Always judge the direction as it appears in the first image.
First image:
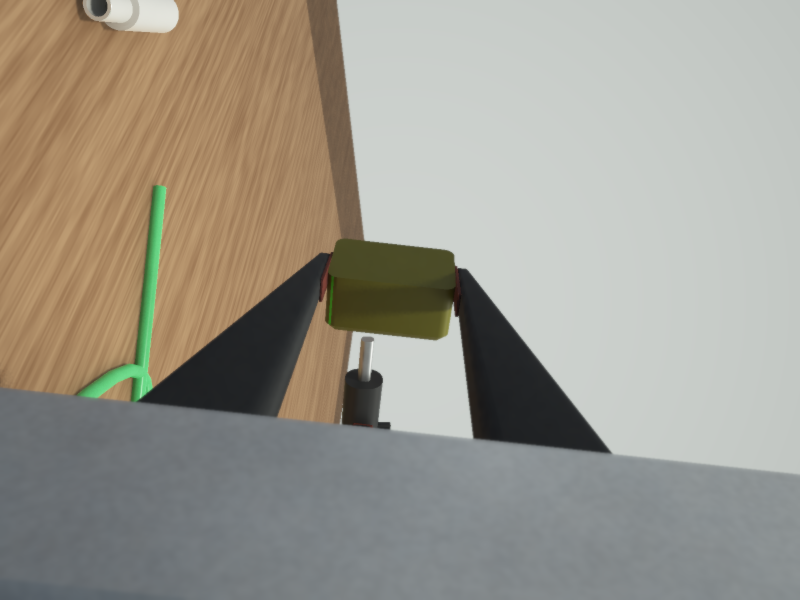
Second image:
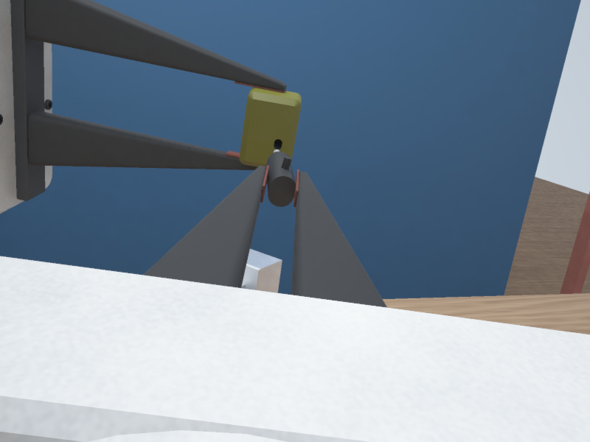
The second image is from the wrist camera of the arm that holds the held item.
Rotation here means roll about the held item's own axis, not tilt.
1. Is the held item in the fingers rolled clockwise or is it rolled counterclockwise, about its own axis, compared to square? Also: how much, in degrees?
counterclockwise, 9 deg
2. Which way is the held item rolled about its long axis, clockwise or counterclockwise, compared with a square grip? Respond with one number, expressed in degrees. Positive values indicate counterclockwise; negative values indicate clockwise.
9
